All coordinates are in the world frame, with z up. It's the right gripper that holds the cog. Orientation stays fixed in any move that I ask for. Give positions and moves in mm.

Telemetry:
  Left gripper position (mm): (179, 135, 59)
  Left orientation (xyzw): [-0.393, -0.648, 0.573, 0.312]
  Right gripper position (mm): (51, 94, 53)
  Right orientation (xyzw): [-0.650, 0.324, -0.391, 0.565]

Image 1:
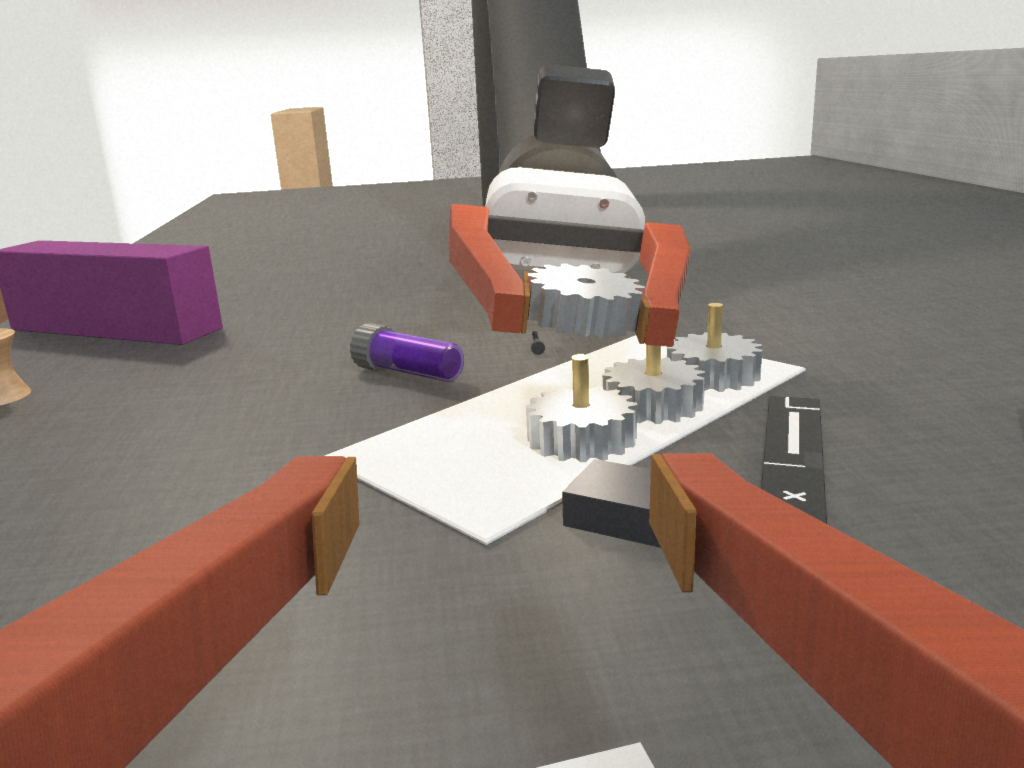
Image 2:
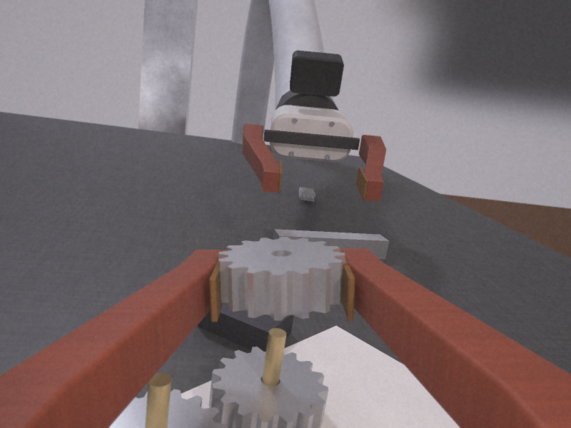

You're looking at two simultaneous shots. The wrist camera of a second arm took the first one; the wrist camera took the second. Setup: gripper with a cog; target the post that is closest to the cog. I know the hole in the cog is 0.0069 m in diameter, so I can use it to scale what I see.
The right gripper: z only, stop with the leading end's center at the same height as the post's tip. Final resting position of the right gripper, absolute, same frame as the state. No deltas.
(51, 94, 38)

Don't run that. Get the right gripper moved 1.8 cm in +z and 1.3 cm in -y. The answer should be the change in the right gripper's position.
(0, -13, 18)
